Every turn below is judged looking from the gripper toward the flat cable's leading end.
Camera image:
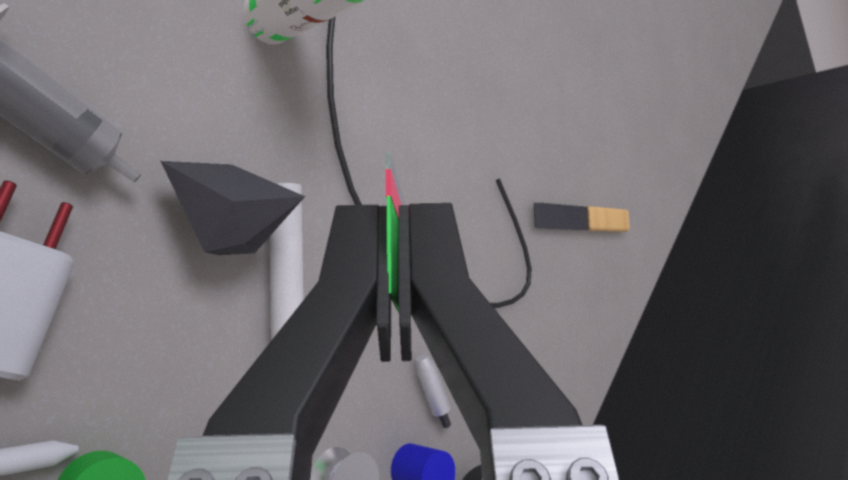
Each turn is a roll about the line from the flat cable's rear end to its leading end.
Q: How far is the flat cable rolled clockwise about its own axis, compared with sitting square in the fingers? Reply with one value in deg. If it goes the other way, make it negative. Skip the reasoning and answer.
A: -5.5

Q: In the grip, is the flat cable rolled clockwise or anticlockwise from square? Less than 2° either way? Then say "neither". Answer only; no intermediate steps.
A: Anticlockwise
